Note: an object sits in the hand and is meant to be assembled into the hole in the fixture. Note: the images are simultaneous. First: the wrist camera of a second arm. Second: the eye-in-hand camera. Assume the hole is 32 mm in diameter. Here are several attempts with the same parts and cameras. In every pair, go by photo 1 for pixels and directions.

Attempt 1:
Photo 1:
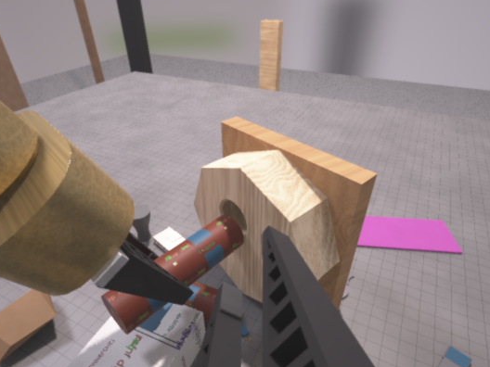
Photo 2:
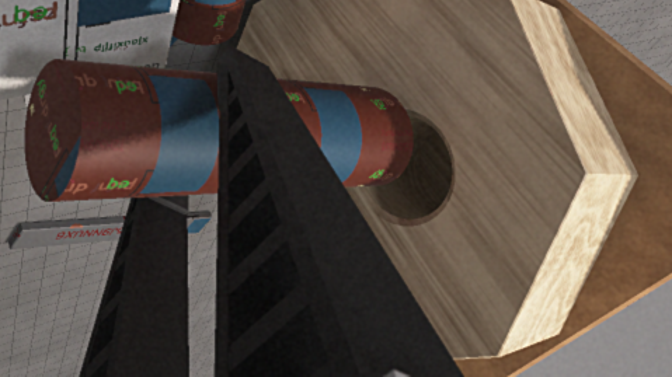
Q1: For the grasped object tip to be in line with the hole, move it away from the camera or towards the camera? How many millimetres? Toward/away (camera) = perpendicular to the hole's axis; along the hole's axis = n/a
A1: 8.7 mm towards
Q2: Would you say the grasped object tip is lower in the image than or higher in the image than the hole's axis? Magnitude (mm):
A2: 8.6 mm lower

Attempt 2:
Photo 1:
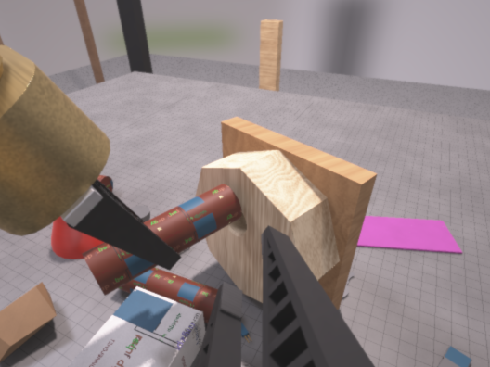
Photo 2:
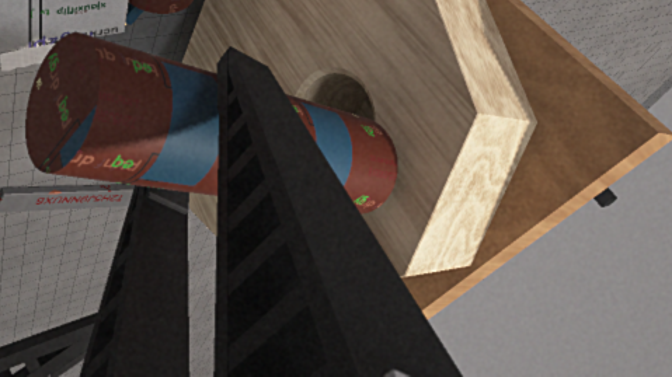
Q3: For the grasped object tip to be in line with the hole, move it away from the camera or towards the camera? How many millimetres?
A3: 14.3 mm away
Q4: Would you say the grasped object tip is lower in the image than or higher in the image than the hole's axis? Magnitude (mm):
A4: 13.2 mm higher

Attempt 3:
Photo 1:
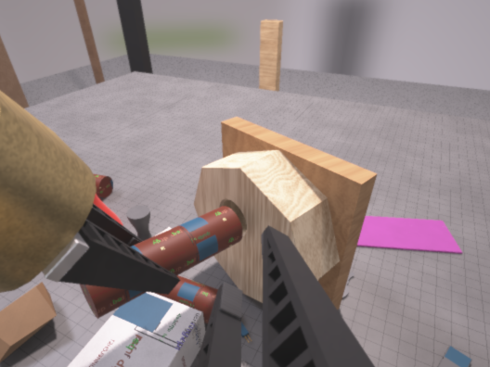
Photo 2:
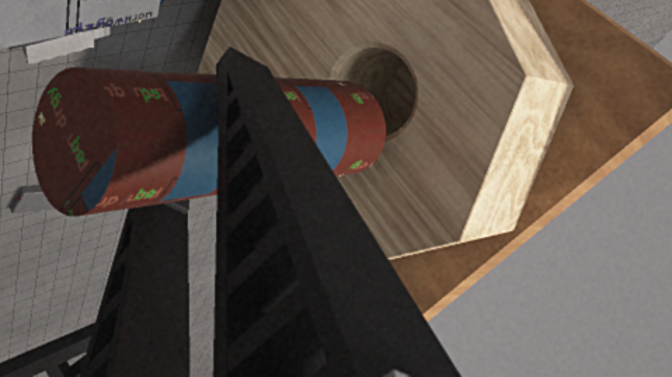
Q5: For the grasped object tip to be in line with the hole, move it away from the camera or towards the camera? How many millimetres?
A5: 12.7 mm away

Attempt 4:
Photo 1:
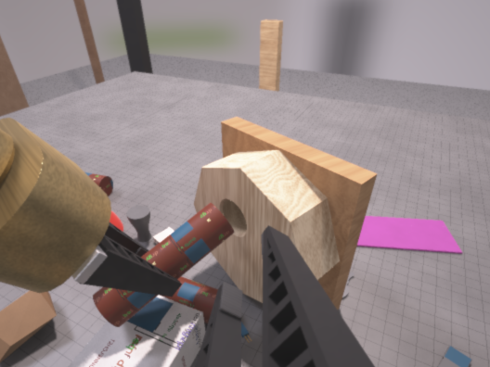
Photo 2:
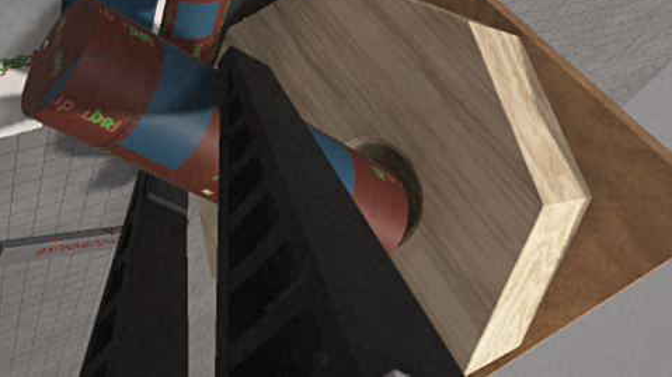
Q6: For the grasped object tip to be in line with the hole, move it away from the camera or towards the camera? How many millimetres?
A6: 5.4 mm away
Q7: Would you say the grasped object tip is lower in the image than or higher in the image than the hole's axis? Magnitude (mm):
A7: 4.6 mm higher

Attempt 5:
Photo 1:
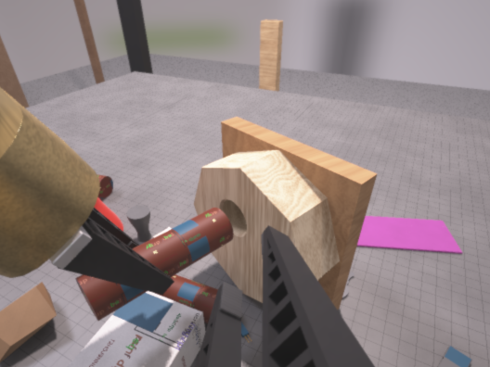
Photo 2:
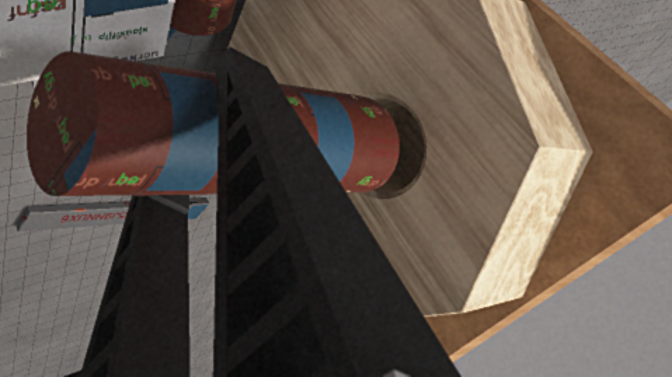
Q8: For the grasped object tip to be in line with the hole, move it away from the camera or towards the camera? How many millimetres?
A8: 0.0 mm
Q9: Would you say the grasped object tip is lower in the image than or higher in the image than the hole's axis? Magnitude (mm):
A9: 0.0 mm

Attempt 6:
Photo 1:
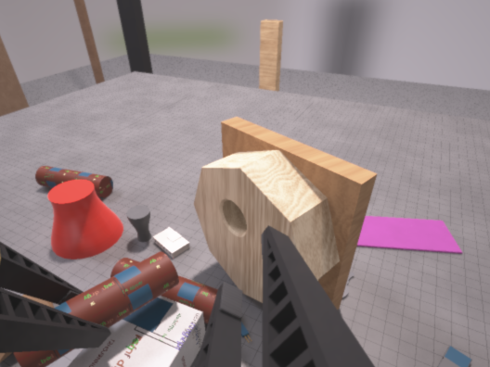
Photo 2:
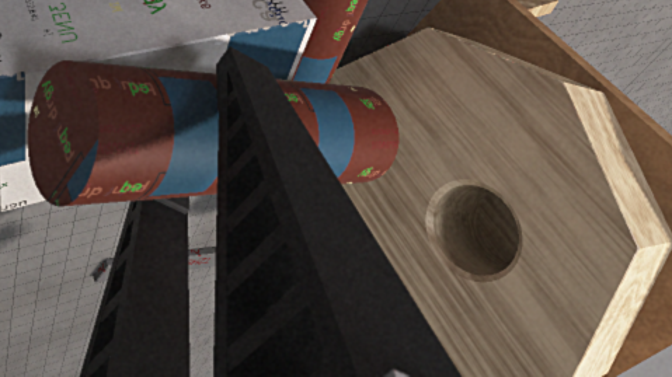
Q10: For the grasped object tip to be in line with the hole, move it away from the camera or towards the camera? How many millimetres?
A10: 31.5 mm towards
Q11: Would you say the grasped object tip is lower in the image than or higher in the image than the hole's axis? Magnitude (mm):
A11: 9.7 mm lower
